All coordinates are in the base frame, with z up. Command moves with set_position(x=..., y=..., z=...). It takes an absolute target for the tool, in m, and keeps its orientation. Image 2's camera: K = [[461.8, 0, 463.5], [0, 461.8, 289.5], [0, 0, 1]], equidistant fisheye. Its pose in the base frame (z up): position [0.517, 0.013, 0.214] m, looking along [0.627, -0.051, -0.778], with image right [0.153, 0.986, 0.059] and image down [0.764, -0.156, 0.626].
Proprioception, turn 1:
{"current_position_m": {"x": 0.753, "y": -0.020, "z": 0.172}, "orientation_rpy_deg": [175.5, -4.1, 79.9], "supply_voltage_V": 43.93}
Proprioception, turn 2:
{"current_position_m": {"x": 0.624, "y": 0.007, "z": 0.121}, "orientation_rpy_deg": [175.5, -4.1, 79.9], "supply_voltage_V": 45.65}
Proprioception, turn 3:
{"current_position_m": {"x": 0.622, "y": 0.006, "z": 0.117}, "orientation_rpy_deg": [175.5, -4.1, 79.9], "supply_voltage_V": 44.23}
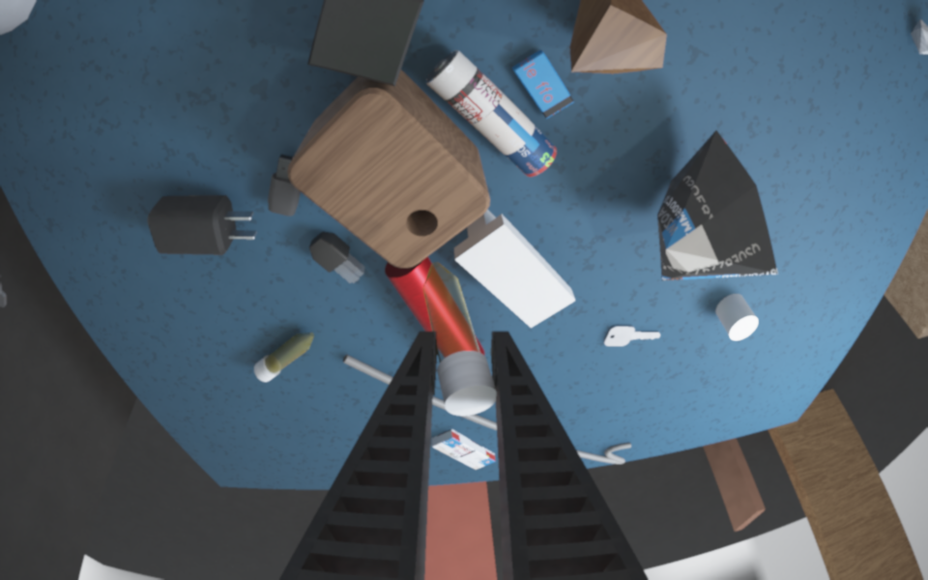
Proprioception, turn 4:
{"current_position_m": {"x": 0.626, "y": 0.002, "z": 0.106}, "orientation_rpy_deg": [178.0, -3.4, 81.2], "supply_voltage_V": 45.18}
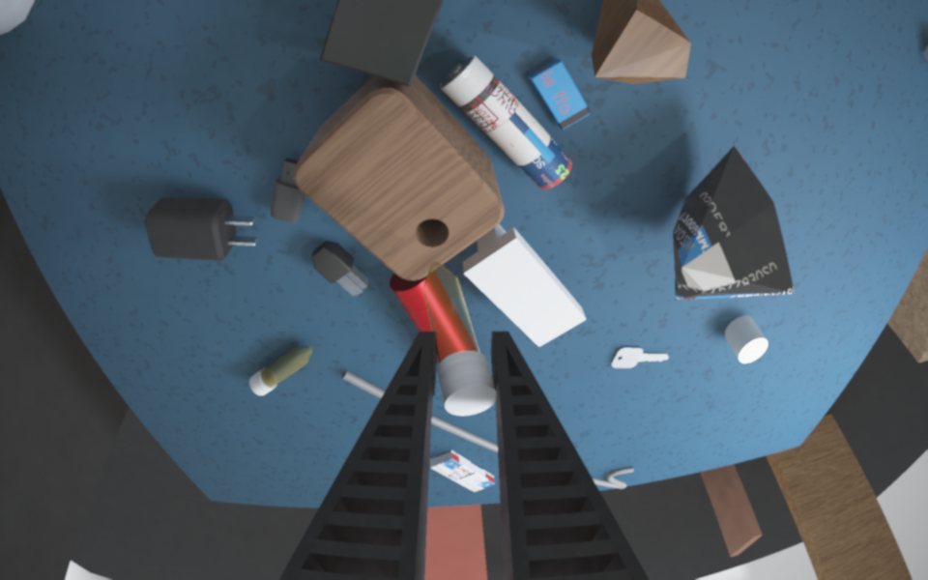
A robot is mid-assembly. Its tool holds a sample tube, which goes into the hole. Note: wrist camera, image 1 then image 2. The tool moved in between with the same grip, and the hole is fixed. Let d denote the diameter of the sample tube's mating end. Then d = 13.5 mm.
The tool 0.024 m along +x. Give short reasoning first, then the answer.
Now at {"x": 0.626, "y": 0.002, "z": 0.106}
Move by {"x": 0.024, "y": 0.000, "z": 0.000}
x: 0.626 + 0.024 = 0.650
y: 0.002 + 0.000 = 0.002
z: 0.106 + 0.000 = 0.106
=> set_position(x=0.650, y=0.002, z=0.106)
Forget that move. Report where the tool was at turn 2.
{"x": 0.624, "y": 0.007, "z": 0.121}
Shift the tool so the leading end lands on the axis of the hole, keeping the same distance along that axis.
set_position(x=0.622, y=0.002, z=0.106)
